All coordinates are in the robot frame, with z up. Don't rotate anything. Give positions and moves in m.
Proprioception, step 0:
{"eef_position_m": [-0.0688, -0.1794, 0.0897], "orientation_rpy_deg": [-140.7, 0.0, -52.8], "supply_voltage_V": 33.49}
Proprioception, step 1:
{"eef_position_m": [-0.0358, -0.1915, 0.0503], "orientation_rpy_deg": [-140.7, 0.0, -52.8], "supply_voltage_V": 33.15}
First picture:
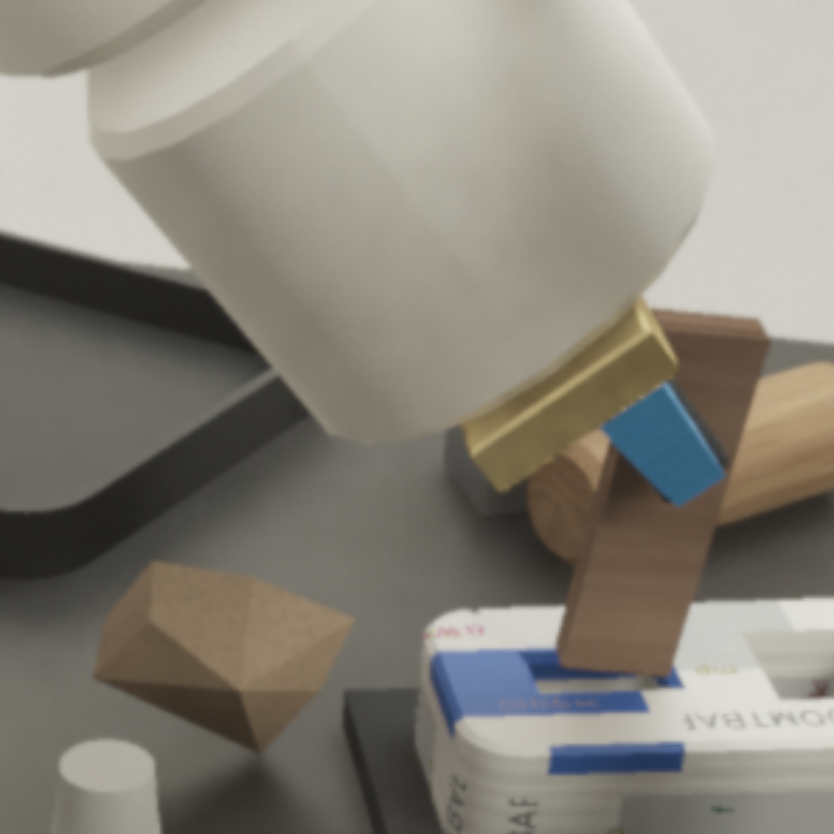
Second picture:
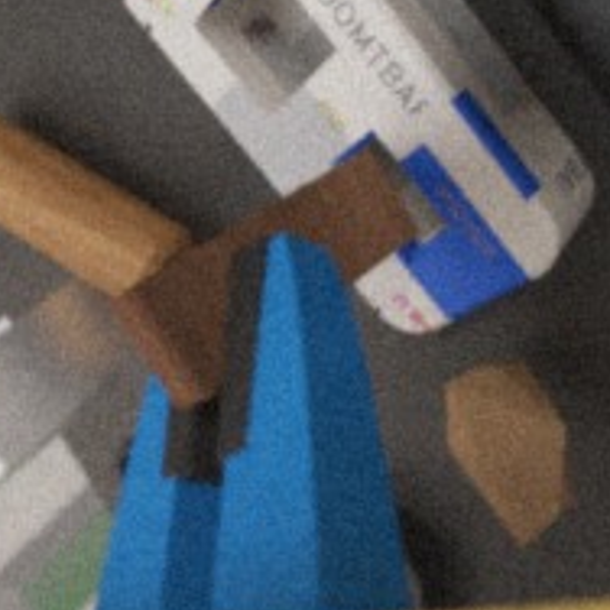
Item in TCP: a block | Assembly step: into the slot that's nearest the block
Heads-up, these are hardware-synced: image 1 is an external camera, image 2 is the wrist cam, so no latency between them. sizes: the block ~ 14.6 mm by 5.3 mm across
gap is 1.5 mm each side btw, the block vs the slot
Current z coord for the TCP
0.0503

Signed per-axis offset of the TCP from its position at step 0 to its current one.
[0.0330, -0.0121, -0.0394]

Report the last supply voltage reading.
33.15 V

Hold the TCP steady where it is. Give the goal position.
[-0.0358, -0.1915, 0.0503]
